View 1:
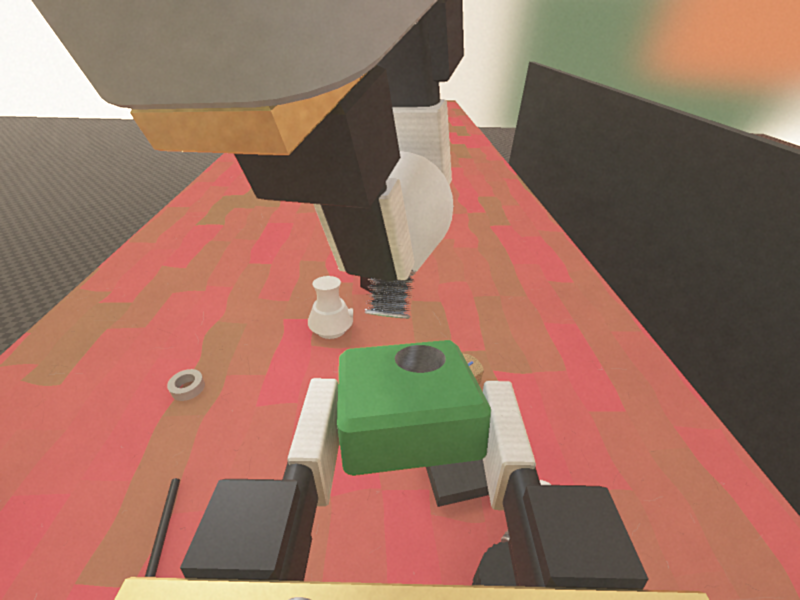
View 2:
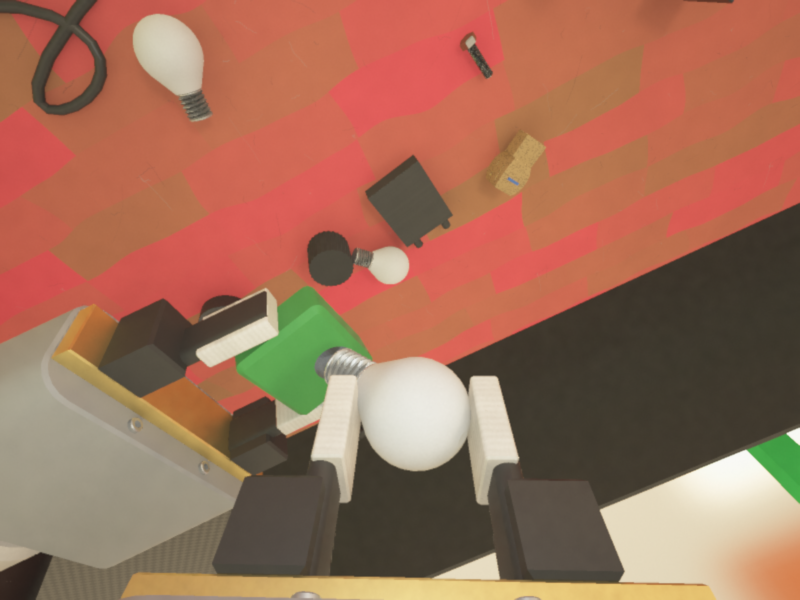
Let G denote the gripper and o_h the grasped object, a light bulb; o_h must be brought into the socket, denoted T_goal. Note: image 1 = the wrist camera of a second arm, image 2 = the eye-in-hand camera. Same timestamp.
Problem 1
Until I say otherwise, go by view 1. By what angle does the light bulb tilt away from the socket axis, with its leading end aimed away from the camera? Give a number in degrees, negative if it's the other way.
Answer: -25
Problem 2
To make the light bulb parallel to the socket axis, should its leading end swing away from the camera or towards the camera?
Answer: away
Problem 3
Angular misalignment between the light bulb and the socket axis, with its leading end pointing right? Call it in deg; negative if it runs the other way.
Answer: -8
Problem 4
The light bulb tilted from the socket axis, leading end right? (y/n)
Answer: no
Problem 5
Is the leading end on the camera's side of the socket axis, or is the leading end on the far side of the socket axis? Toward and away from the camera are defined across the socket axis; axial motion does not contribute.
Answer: far side
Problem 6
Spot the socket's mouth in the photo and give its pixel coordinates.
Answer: (420, 358)
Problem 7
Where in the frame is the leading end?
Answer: (387, 316)
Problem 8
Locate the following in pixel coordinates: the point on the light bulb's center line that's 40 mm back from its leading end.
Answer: (403, 181)
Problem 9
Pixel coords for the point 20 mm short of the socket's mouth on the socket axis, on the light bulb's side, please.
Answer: (419, 297)
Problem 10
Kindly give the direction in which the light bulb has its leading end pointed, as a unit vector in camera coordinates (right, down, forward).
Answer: [-0.12, 0.99, -0.02]
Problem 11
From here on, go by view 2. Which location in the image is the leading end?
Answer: (339, 366)
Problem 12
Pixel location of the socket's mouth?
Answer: (335, 363)
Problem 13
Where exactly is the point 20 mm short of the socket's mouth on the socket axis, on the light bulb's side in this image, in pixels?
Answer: (352, 399)
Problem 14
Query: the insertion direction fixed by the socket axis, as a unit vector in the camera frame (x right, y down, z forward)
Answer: [-0.42, -0.48, 0.77]
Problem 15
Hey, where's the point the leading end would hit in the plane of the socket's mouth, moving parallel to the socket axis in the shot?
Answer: (328, 344)
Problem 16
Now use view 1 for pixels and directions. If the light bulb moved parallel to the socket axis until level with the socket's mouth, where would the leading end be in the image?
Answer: (389, 354)
